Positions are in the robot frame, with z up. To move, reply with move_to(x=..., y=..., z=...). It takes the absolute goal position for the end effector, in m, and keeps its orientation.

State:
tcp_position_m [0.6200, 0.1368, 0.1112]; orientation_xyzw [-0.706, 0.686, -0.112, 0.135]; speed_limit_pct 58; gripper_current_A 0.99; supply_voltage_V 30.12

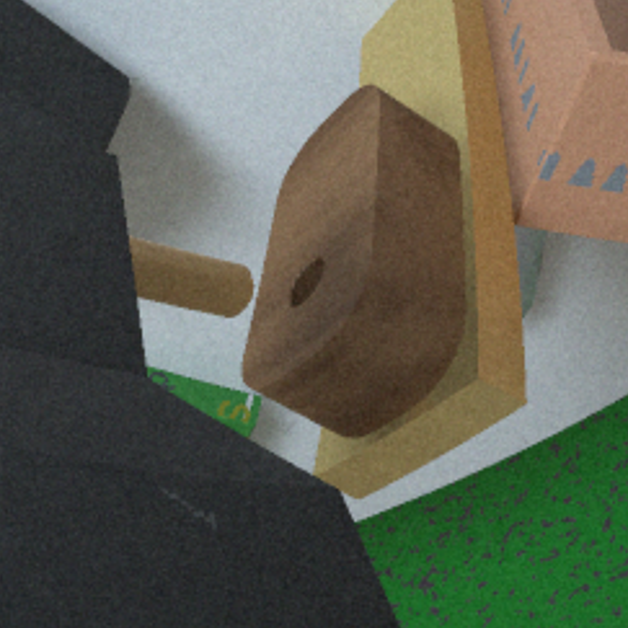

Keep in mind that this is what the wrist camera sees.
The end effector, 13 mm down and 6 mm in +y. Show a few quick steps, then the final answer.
Now at [0.6200, 0.1368, 0.1112]
Move by [0.0000, 0.0060, -0.0130]
x: 0.6200 + 0.0000 = 0.6200
y: 0.1368 + 0.0060 = 0.1428
z: 0.1112 - 0.0130 = 0.0982
Final answer: move_to(x=0.6200, y=0.1428, z=0.0982)
